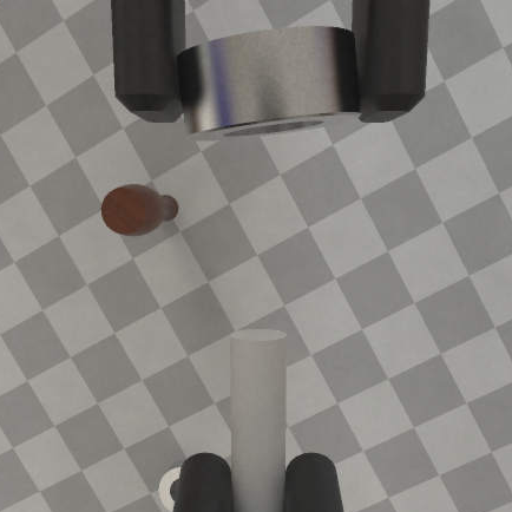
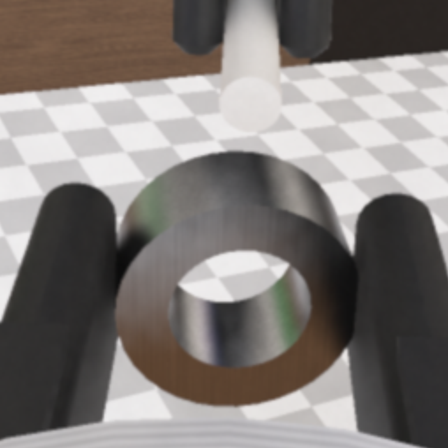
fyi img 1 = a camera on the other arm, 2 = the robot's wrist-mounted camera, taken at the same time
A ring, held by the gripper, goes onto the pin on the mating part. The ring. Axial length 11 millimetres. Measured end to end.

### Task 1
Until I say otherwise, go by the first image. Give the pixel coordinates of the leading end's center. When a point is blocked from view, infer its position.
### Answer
(273,128)

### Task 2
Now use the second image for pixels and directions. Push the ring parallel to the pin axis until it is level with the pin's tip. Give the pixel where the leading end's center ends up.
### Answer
(234,121)

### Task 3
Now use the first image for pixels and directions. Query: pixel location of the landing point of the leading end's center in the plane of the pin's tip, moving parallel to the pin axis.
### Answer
(272,330)

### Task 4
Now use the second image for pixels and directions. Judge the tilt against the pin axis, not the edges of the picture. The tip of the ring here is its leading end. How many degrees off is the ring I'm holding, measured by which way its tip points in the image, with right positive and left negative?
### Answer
-7°

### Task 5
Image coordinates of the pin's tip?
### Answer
(250,105)

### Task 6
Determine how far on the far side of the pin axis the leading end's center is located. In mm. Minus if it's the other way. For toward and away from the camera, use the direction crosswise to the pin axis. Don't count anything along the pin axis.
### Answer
+2.6

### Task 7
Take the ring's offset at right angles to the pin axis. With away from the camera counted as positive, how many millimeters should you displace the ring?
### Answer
-2.6 mm

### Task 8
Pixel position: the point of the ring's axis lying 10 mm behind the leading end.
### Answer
(239,306)

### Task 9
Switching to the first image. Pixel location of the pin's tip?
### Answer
(258,334)

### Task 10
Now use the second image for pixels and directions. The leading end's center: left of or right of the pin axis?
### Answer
Left

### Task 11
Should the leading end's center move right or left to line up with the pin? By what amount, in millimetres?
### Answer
Right, 2.2 mm

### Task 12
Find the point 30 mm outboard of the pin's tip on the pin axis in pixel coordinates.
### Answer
(249,232)

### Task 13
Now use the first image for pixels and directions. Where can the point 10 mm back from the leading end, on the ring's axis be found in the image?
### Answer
(265,54)

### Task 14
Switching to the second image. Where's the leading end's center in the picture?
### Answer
(229,248)

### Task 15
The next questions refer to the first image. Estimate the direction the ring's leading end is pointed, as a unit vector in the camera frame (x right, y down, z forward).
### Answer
[0.12, 0.97, 0.21]

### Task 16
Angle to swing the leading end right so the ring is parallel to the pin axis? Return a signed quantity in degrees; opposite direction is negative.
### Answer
-7

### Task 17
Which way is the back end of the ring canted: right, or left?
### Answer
It's canted left.

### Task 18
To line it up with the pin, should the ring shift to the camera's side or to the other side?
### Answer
the camera's side

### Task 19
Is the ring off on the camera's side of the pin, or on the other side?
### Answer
the other side
